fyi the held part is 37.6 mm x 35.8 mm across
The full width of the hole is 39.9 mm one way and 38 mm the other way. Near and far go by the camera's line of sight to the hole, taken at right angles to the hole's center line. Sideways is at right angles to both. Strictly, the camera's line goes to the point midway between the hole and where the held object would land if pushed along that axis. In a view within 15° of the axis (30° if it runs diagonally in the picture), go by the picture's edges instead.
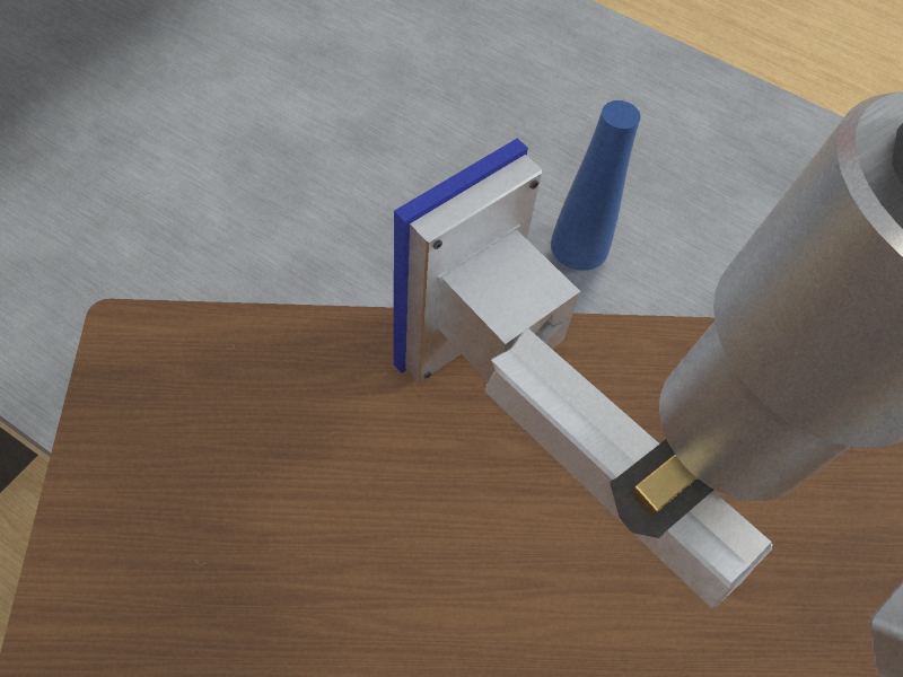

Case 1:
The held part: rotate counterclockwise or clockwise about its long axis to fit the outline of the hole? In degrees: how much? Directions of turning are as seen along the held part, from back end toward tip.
counterclockwise, 8 deg
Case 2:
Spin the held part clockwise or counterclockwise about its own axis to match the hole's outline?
counterclockwise
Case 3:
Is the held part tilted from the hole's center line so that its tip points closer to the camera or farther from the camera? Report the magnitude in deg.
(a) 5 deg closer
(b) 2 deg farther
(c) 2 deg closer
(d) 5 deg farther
d
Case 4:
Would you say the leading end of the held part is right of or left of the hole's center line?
left
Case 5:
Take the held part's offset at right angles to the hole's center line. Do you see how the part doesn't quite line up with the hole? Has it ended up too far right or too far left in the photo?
It's ended up too far left.
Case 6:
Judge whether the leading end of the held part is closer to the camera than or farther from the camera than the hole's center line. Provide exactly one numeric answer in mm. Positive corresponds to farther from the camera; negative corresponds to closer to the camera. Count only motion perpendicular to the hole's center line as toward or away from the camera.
-20
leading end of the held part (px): (510, 358)
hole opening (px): (536, 341)
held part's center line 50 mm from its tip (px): (587, 428)
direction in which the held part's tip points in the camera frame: [-0.65, -0.61, 0.44]
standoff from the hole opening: 3 mm
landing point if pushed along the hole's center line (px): (506, 353)
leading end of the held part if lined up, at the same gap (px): (541, 346)
